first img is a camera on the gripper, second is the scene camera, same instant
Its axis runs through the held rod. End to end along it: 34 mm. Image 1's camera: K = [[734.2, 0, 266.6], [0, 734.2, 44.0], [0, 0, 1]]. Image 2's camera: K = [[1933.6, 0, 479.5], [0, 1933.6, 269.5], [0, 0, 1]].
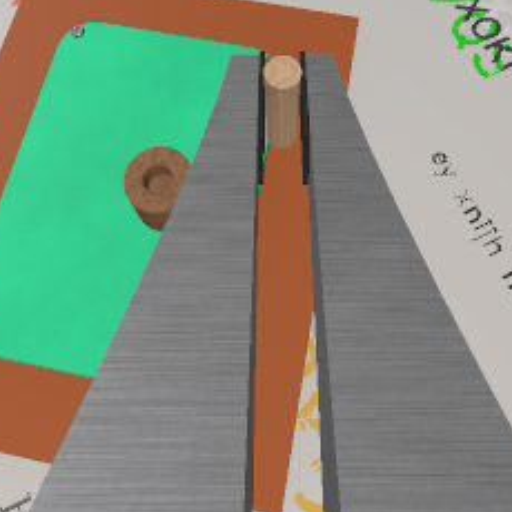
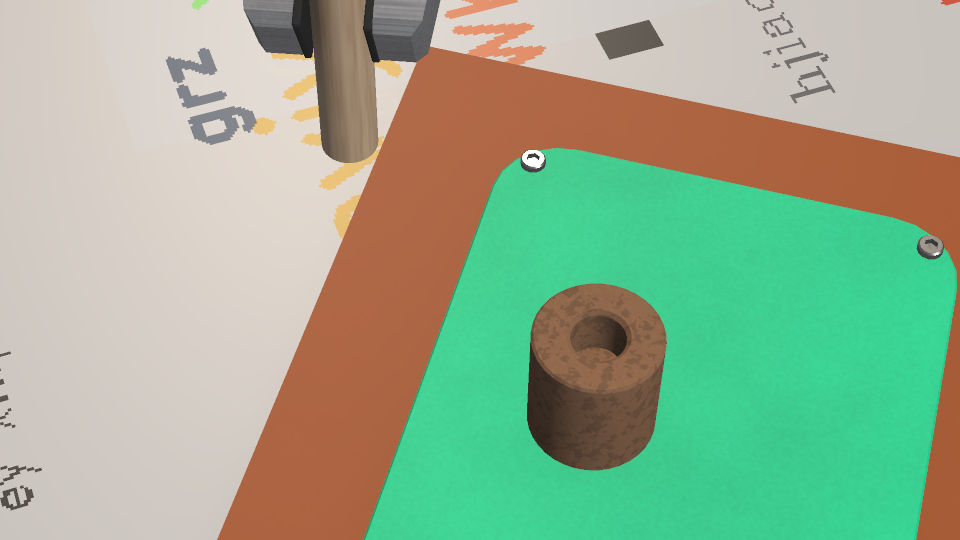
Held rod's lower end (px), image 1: (281, 133)
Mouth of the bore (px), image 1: (158, 178)
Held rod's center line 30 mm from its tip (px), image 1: (282, 80)
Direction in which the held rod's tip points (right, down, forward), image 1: [0.01, 0.48, 0.88]
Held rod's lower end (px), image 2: (349, 141)
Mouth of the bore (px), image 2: (598, 335)
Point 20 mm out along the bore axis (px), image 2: (606, 252)
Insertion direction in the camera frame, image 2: [-0.01, 0.61, 0.79]
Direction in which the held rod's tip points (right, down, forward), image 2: [-0.01, 0.61, 0.79]
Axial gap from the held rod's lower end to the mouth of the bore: 38.4 mm
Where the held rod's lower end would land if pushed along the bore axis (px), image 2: (361, 312)
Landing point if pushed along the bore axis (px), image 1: (280, 182)
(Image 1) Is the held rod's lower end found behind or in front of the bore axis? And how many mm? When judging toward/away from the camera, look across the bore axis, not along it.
In front, 9.7 mm
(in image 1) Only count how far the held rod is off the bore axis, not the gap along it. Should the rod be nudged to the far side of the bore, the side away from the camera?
Yes
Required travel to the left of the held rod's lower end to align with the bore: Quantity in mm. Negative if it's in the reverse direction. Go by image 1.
+34.4
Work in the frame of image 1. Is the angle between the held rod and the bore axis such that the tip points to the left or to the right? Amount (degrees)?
0°
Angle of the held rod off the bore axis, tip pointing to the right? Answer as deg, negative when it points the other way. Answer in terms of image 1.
0
